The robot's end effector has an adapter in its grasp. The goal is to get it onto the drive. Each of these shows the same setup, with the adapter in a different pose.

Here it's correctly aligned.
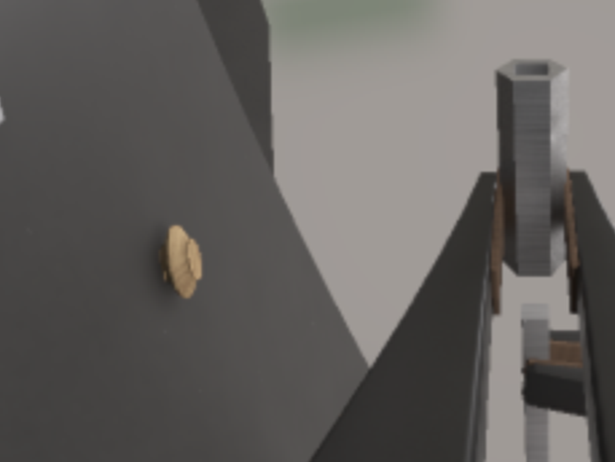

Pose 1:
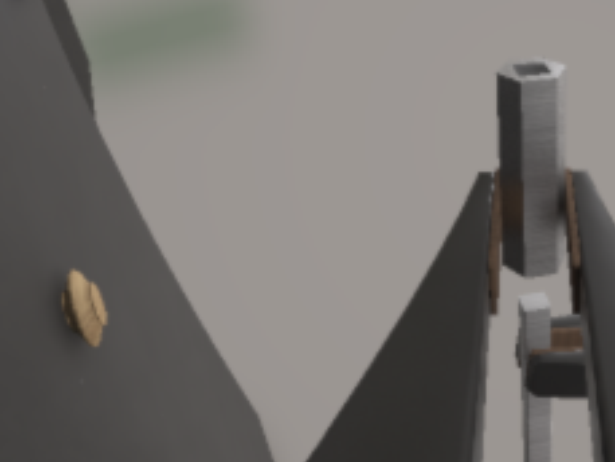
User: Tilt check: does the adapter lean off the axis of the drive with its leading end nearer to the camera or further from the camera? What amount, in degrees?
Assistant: 0 deg
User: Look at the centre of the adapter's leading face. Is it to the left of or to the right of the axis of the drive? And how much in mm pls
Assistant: 0 mm
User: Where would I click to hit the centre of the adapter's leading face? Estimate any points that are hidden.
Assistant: (534, 261)

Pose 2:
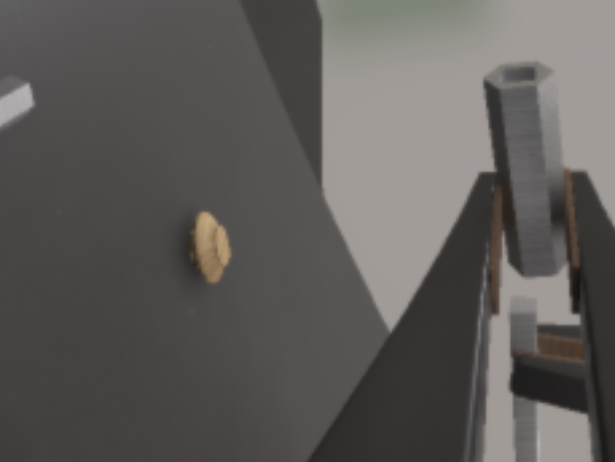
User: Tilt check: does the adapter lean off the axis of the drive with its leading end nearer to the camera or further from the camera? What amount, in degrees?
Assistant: 3 deg further
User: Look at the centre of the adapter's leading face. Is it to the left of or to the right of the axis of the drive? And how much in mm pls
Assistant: 4 mm right
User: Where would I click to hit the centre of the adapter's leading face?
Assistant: (539, 261)
